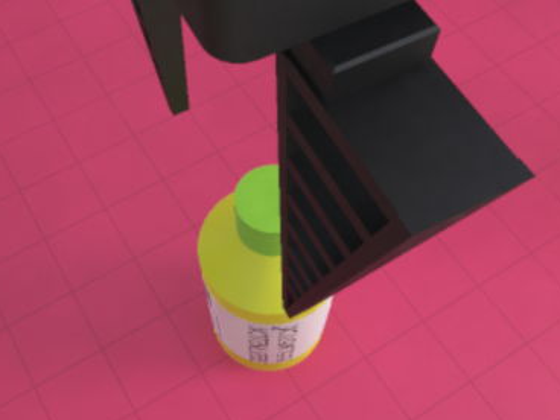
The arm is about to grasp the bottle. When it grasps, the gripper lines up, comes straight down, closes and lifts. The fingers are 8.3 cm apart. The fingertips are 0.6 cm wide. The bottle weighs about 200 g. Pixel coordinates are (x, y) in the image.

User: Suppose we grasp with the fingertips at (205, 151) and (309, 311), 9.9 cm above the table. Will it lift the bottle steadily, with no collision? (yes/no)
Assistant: yes
